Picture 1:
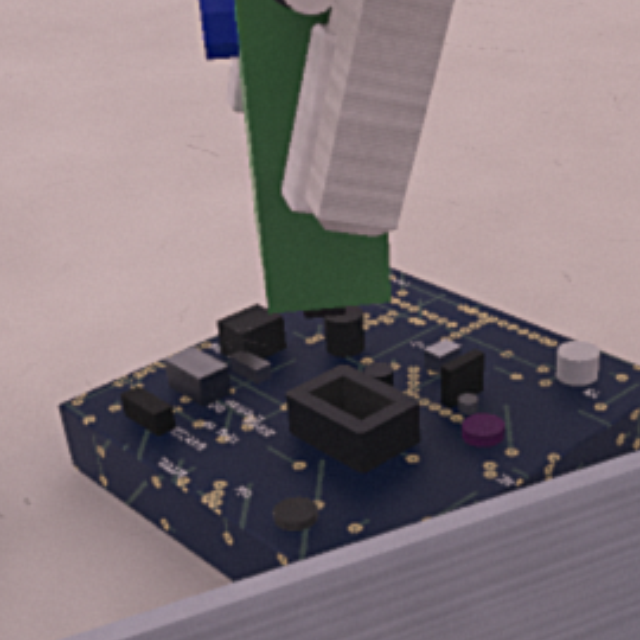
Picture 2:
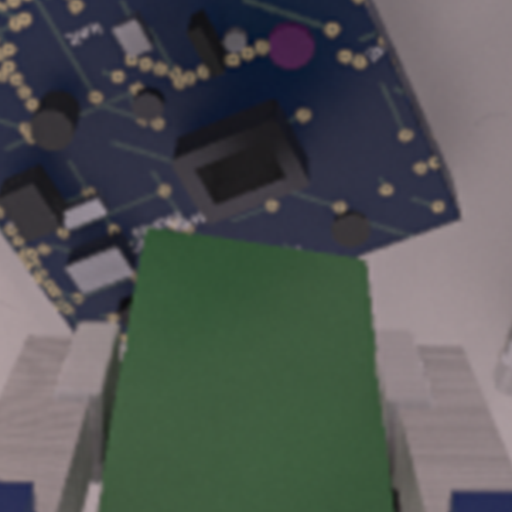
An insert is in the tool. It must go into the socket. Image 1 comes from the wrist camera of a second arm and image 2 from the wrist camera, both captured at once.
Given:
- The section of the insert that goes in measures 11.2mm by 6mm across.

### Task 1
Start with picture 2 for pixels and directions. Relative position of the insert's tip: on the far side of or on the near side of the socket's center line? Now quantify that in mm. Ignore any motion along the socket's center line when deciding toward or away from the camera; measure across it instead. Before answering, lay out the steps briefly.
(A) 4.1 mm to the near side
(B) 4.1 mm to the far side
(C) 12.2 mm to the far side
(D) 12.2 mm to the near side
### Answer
Picture 2: tip at [248, 264], socket at [240, 173]
Picture 1: tip at [321, 300], socket at [351, 397]
Let g be the gap along the axis, d the offset away from picture 2's camera, and s the offset to the right in picture 2
s ≈ 2.4 mm
In picture 2 it looks 13.1 mm out along the axis: 0.52 g + 0.85 d - 0.01 s = 13.1
In picture 1 it looks 14.4 mm out along the axis: 0.86 g - 0.09 d - 0.49 s = 14.4
Solving: g = 18.5 mm, d = 4.1 mm
=> B

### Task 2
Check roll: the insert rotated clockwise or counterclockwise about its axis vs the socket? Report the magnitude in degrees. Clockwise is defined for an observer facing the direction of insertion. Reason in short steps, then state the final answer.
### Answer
Across its tip, its midline runs from [213, 258] to [284, 269]
Matched to the socket, that would run from [216, 276] to [281, 251]
So it's rolled about 35° clockwise
=> Clockwise, 35 deg

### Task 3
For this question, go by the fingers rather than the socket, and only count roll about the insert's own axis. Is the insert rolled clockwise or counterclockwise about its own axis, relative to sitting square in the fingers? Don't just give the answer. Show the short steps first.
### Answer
Across its tip, its midline runs from [213, 258] to [284, 269]
Square in the fingers, that would run from [212, 262] to [285, 265]
So it's rolled about 8° clockwise
=> Clockwise
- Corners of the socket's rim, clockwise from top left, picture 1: [308, 392], [342, 375], [396, 401], [361, 420]
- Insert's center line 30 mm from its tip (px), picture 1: [306, 90]
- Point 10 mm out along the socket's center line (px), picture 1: [347, 340]
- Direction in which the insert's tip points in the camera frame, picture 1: [0.04, 0.77, 0.63]
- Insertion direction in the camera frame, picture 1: [0.05, 0.78, 0.62]
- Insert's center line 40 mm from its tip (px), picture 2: [240, 463]
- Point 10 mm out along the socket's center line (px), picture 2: [237, 208]
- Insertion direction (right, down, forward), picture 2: [0.00, -0.58, 0.82]
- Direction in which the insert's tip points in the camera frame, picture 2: [-0.01, -0.57, 0.82]
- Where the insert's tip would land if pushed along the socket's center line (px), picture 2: [253, 196]
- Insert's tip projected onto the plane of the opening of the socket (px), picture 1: [330, 408]

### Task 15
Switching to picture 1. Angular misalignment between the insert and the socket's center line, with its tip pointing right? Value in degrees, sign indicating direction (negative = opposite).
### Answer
-1

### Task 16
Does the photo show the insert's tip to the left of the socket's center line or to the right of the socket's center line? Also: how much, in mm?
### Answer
Left, 3.6 mm

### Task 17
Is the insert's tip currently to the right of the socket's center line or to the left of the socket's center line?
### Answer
Left
